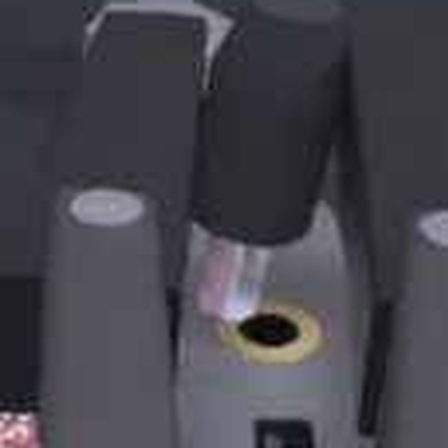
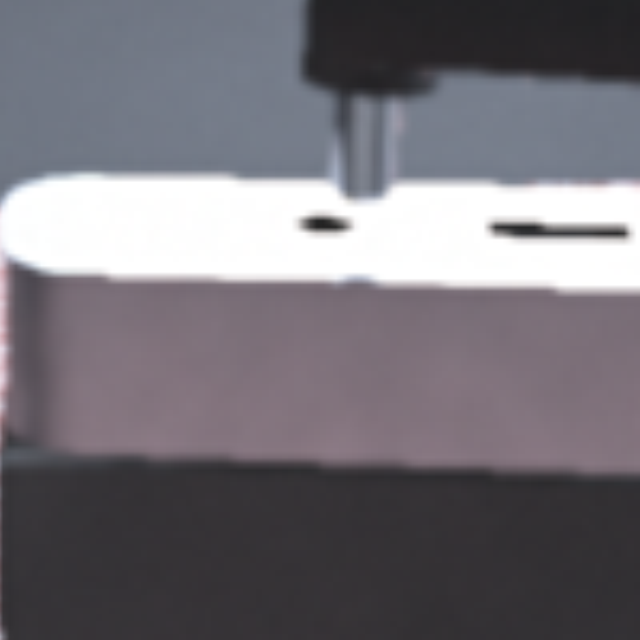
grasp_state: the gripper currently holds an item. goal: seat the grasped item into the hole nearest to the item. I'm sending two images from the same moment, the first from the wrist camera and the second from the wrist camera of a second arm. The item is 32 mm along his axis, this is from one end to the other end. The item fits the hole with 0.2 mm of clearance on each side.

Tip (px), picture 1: (225, 309)
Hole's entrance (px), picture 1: (268, 330)
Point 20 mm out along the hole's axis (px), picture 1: (290, 145)
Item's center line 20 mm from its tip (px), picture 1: (267, 122)
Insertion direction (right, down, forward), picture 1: [-0.09, 0.89, 0.45]
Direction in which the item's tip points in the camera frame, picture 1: [-0.19, 0.86, 0.48]
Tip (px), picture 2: (361, 201)
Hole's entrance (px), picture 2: (324, 225)
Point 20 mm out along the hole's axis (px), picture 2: (327, 13)
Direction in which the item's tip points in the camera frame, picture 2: [-0.02, 0.98, 0.19]
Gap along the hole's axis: 4.2 mm
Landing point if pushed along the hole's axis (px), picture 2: (360, 246)
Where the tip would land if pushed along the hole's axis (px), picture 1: (221, 346)
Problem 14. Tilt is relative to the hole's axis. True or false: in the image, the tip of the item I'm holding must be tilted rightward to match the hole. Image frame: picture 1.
True
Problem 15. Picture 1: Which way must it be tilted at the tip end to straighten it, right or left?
right
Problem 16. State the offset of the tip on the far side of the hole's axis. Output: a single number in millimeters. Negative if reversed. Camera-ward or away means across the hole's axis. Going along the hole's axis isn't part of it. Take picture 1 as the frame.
-3.5
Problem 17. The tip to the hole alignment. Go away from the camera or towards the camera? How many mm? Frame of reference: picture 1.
3.5 mm away
